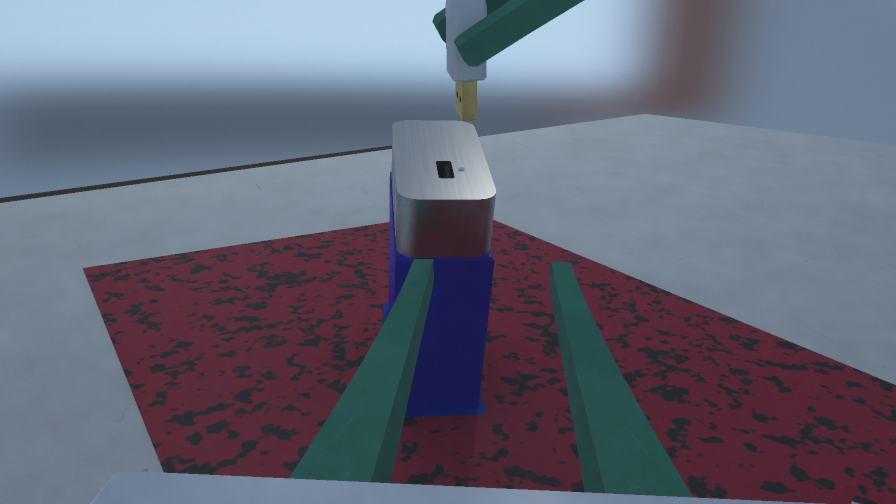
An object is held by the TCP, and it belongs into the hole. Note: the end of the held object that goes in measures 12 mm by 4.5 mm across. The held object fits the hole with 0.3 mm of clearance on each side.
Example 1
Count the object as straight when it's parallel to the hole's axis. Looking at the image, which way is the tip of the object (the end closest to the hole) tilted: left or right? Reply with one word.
right
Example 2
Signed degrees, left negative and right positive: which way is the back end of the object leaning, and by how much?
-4°
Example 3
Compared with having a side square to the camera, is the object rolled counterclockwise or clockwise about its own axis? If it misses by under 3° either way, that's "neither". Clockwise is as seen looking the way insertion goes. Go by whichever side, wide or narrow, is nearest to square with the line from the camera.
Counterclockwise
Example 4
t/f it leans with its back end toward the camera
false
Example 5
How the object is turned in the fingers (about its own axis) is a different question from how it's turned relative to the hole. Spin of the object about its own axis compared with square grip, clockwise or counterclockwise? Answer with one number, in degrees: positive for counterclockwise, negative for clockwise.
-9
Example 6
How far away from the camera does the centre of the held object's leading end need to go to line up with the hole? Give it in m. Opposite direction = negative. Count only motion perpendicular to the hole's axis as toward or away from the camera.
+0.002
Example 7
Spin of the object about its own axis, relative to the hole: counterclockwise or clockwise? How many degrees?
4° counterclockwise
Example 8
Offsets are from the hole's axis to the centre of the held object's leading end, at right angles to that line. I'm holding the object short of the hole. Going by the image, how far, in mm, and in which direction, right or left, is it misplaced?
6 mm, right
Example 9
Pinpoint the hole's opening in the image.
(445, 169)
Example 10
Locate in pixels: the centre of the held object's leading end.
(466, 114)
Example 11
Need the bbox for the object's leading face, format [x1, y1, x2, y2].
[455, 108, 477, 121]
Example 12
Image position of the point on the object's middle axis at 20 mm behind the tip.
(465, 48)
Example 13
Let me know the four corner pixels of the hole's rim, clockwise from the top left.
(435, 161), (450, 161), (454, 178), (438, 178)
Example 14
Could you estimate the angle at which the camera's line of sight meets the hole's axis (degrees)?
64
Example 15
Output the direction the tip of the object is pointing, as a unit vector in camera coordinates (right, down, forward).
[0.02, 0.88, 0.48]
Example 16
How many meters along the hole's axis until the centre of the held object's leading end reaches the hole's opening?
0.020 m
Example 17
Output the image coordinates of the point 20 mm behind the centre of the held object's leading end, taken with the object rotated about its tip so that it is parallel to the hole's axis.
(470, 49)
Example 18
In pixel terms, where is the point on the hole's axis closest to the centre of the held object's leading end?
(448, 110)
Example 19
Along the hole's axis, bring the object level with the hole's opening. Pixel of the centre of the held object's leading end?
(461, 173)
